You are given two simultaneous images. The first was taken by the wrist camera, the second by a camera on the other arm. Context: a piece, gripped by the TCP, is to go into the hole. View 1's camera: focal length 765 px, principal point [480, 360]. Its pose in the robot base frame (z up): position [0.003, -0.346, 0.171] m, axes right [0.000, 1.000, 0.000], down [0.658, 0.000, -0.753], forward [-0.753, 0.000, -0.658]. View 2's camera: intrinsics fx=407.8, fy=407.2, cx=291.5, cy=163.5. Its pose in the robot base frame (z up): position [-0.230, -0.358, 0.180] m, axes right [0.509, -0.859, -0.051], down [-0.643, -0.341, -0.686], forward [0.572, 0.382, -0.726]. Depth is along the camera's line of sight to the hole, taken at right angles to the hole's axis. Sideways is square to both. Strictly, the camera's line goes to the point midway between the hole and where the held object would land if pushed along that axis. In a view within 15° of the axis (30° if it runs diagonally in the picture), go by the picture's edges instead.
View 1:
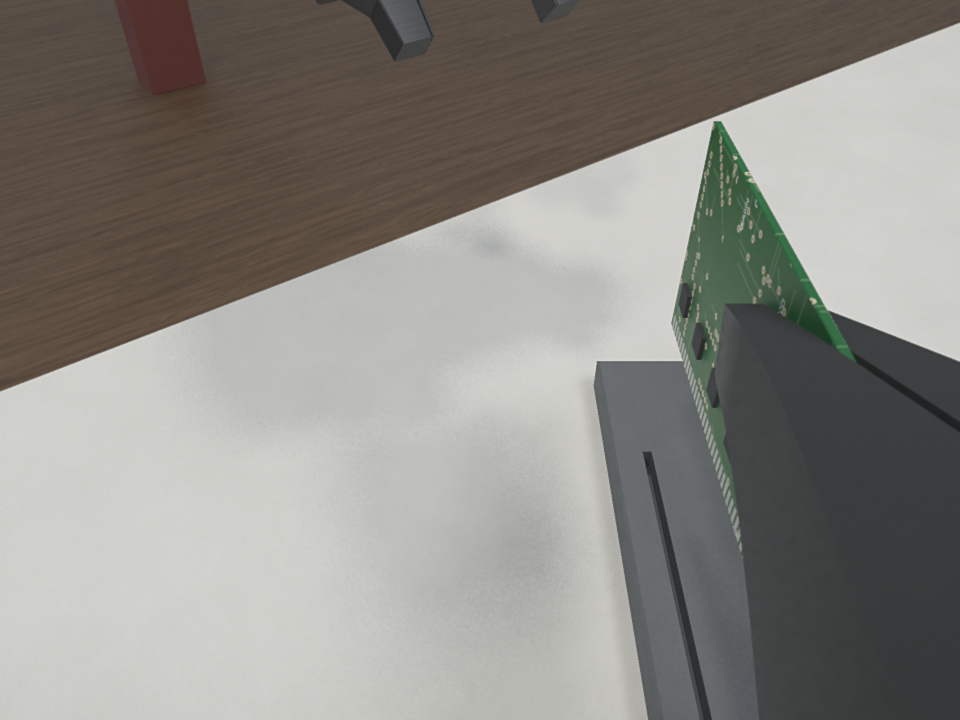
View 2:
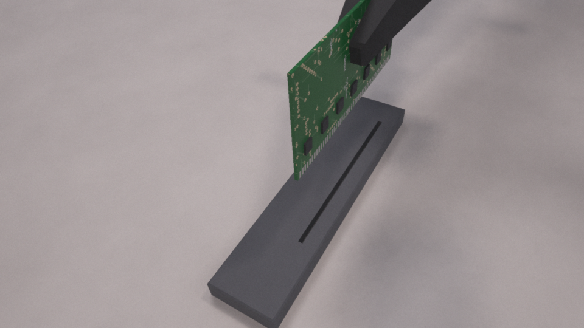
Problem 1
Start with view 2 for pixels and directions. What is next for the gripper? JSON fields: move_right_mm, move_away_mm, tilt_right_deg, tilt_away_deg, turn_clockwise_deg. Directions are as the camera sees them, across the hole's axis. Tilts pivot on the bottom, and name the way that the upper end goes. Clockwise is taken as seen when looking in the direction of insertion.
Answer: {"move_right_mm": 0.1, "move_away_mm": 0.3, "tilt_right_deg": 0, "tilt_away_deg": 0, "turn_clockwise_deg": 0}
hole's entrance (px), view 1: [682, 614]
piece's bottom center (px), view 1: [723, 485]
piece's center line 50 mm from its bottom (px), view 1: [795, 266]
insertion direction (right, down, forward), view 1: [0.00, 0.75, 0.66]
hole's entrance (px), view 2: [345, 174]
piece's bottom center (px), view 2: [349, 110]
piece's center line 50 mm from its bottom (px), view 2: [355, 8]
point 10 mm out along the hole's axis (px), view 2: [346, 161]
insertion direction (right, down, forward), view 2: [0.05, 0.69, 0.73]
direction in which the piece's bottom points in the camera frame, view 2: [0.05, 0.69, 0.73]
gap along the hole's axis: 0.0452 m
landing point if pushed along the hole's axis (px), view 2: [344, 174]
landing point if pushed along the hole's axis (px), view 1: [682, 612]
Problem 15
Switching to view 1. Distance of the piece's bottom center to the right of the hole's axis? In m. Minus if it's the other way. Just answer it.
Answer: -0.0002
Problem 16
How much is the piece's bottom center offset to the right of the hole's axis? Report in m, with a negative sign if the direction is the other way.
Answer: -0.0002
